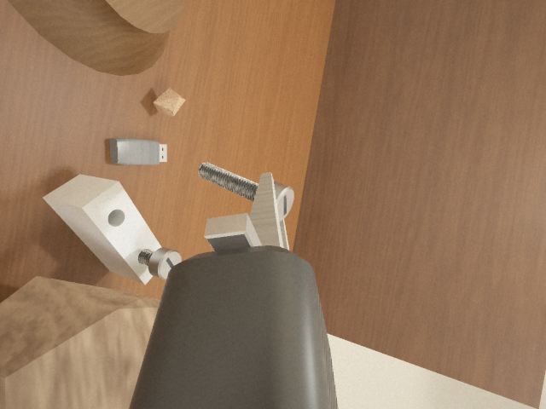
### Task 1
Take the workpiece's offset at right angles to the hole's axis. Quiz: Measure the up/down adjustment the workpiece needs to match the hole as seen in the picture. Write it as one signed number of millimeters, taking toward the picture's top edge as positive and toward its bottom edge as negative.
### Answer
-37.1 mm

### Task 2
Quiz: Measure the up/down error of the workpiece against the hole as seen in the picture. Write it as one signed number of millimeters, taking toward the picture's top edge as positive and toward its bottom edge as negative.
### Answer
+37.1 mm

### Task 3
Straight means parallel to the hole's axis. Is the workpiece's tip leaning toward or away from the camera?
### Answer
It's leaning away from the camera.

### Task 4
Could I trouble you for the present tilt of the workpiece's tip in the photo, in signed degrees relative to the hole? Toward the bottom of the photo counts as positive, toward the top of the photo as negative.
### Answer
-13°

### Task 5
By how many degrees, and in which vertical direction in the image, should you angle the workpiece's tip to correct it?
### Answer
13° down

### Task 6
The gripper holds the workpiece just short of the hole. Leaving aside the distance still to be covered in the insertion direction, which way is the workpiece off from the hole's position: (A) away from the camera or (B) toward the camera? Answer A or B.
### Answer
A
